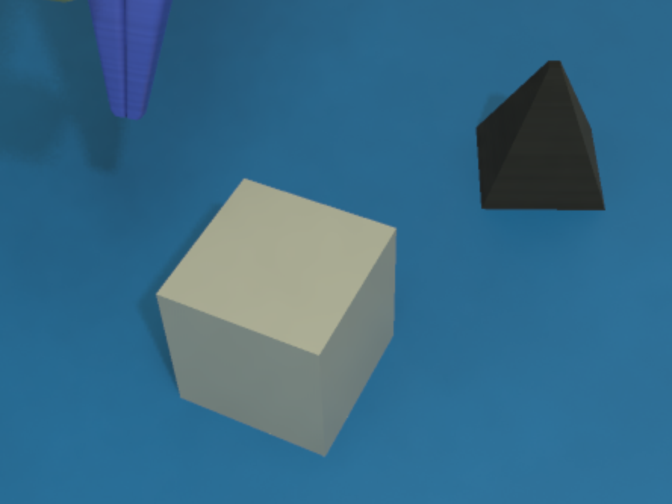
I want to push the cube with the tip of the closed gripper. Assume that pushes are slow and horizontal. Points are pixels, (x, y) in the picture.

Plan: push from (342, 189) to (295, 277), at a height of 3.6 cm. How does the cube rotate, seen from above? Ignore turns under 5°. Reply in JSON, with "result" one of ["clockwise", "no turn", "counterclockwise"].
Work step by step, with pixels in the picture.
In the picture, it goes mostly down.
The center of mass is at (284, 316). Projected to the push's height, it's at (282, 300).
The push's line passes through the center of mass.
Pushing down, through the center of mass, slides it with almost no turn.
Answer: {"result": "no turn"}
